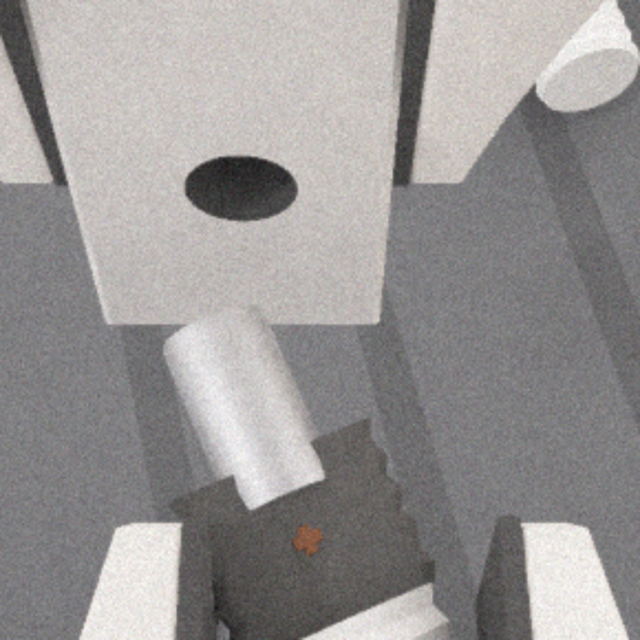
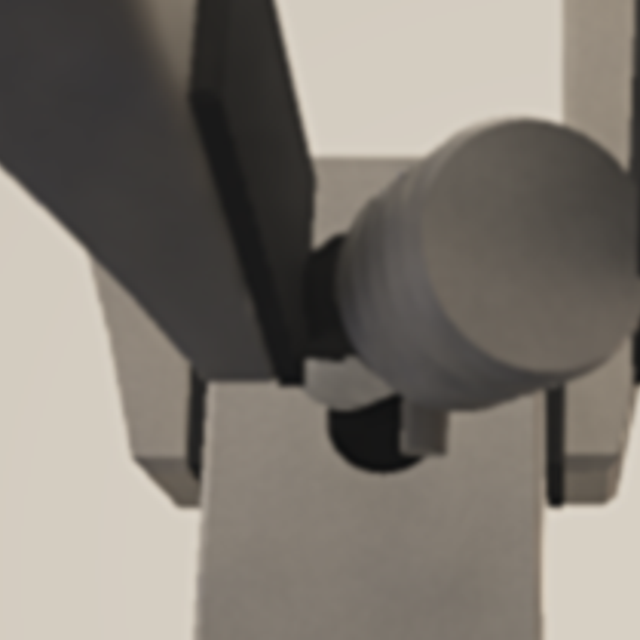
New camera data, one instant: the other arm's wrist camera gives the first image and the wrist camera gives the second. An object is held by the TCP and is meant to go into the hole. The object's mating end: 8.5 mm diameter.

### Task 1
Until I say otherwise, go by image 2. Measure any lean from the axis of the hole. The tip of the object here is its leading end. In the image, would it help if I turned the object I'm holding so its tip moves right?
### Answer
Yes
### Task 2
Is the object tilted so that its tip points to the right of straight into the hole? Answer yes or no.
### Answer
no
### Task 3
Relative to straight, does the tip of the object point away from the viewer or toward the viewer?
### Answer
away
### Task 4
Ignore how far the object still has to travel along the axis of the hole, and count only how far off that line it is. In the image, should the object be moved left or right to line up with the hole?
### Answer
Right
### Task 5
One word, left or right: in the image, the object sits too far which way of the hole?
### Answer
left
